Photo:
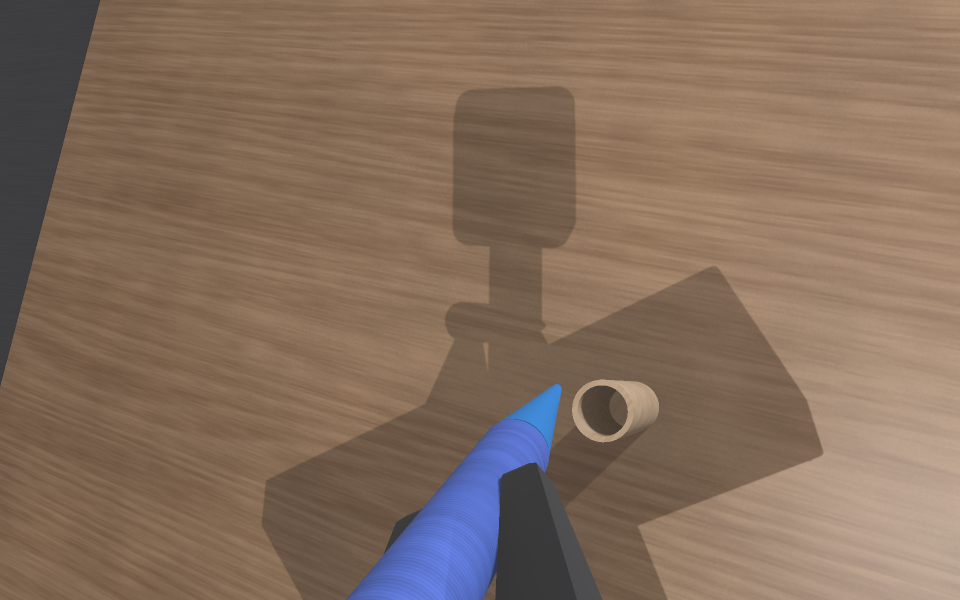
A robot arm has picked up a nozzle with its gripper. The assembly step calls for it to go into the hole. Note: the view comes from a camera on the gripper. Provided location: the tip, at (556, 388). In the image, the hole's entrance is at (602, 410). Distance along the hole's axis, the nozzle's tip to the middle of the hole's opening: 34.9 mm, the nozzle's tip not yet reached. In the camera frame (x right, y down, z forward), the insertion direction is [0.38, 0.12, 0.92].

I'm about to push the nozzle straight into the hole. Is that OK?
Not yet. Swing the nozzle's tail end 6 degrees left and 14 degrees up in the image, pivoting on its tip. Move the nozzle 3 mm right and 6 mm down in the image. Then guide it straight in.
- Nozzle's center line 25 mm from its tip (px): (536, 420)
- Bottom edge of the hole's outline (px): (602, 436)
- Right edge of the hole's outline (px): (627, 411)
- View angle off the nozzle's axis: 17 degrees
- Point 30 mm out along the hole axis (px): (574, 414)
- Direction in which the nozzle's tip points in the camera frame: [0.27, -0.11, 0.96]
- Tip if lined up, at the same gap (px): (569, 415)
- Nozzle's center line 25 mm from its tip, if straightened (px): (521, 389)
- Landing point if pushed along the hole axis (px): (591, 388)
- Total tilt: 15 degrees
